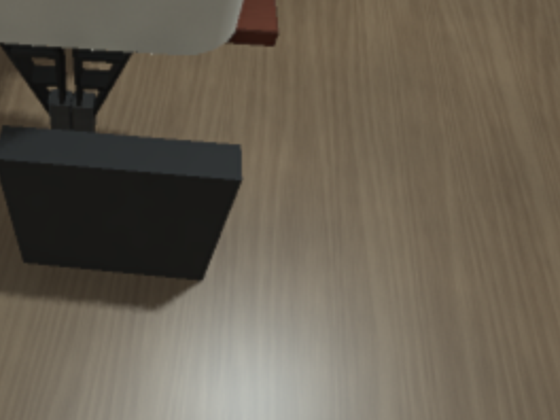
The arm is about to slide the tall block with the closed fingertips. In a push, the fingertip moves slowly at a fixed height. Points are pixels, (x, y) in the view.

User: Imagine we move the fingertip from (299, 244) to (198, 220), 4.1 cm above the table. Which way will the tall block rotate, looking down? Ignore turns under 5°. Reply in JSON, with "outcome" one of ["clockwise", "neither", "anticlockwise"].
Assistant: {"outcome": "neither"}
